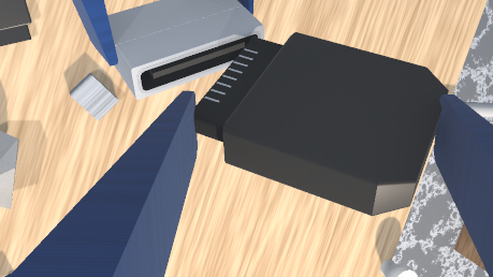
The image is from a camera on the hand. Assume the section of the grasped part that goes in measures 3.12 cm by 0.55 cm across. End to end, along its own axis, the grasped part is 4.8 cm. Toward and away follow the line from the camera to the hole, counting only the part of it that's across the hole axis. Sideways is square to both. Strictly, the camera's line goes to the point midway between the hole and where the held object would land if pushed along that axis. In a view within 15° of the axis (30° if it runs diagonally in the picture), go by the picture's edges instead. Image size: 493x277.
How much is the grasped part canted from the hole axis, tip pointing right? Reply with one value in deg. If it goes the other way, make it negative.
-29
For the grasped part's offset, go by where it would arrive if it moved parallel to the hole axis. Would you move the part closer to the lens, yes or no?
No
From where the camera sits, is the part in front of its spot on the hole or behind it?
in front
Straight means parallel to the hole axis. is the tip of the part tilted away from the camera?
no
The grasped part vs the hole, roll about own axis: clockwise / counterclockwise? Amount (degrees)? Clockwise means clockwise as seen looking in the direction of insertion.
counterclockwise, 1 degree
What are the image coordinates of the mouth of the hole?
[202, 61]
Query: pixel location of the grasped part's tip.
[224, 80]
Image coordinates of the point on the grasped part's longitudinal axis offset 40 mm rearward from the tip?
[394, 133]
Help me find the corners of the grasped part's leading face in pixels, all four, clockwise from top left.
[254, 34], [254, 52], [190, 133], [187, 114]
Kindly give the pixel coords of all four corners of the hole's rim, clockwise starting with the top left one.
[139, 72], [258, 32], [257, 51], [142, 92]
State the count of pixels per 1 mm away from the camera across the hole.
3.0
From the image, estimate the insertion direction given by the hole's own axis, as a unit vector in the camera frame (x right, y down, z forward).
[-0.52, -0.55, 0.65]
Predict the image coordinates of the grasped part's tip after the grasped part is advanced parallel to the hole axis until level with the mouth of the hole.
[201, 54]
